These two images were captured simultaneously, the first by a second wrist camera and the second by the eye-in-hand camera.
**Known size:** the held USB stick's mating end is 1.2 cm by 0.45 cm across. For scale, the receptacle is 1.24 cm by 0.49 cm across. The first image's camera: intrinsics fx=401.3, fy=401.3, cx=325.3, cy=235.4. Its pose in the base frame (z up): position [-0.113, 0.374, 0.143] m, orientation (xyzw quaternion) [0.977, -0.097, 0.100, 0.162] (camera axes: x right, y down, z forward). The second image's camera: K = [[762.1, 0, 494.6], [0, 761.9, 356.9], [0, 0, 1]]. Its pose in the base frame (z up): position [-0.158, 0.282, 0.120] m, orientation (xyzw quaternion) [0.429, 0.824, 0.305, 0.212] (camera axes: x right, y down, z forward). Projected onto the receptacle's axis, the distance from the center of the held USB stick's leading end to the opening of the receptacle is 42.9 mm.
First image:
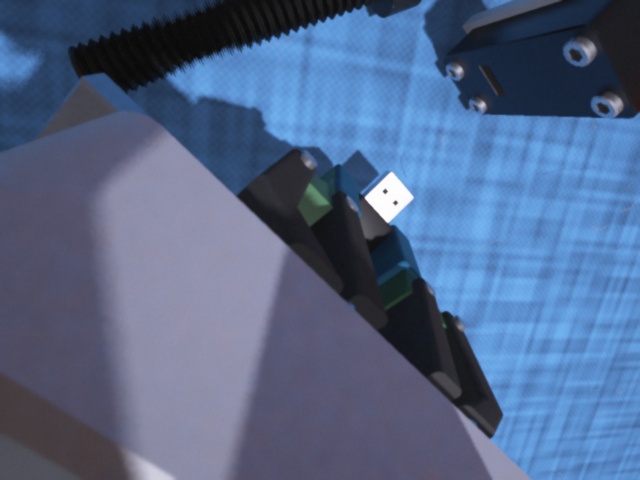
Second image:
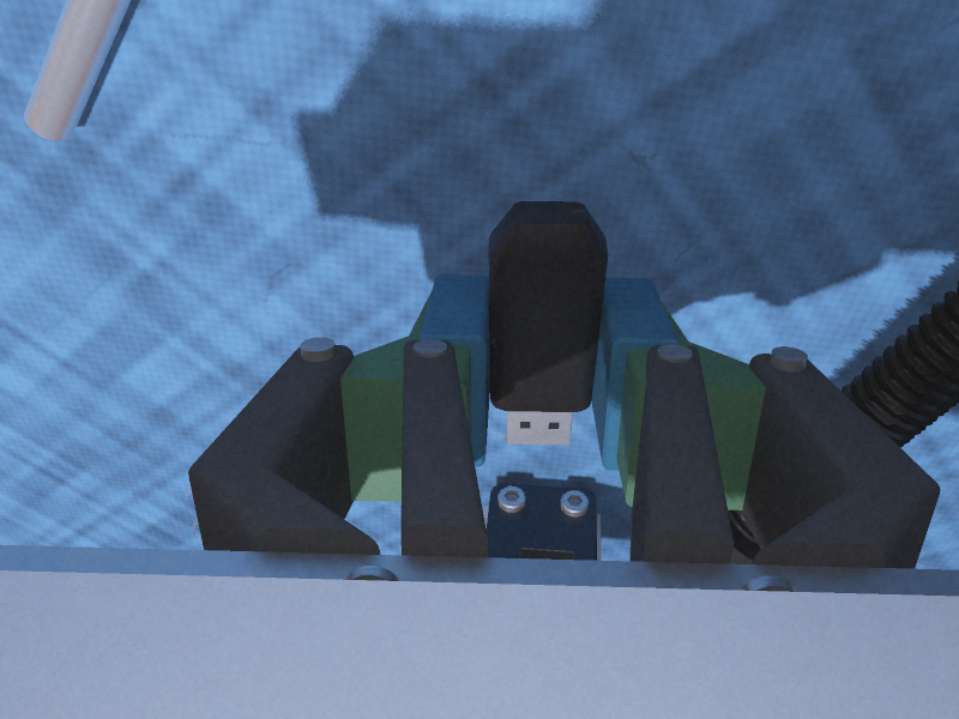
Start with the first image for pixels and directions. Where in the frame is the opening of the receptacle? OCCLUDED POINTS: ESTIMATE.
(492, 81)

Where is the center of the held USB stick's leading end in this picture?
(400, 183)

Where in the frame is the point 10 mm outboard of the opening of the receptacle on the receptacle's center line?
(469, 103)

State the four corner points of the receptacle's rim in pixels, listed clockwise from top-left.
(478, 65), (487, 64), (507, 96), (497, 96)

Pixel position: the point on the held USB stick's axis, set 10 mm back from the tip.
(378, 205)

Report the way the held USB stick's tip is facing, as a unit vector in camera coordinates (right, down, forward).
[0.72, -0.70, -0.05]

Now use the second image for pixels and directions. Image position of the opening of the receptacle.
(546, 558)

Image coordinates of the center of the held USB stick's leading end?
(538, 436)

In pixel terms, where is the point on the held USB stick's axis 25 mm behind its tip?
(543, 339)

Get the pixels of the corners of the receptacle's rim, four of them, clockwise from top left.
(520, 547), (573, 551), (573, 570), (519, 565)

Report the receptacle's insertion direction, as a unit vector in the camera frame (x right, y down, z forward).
[0.00, 0.73, 0.69]

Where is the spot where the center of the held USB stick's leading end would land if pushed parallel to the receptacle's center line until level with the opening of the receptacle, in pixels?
(531, 558)

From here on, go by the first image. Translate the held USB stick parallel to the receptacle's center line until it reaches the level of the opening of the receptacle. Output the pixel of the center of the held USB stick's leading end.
(498, 89)

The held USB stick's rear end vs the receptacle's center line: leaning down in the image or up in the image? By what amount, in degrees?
0°

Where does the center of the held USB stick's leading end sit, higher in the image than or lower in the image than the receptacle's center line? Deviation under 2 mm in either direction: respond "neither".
Lower

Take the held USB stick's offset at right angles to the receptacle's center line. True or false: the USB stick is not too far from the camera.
False

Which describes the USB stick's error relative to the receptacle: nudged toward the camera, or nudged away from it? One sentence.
It's nudged away from the camera.
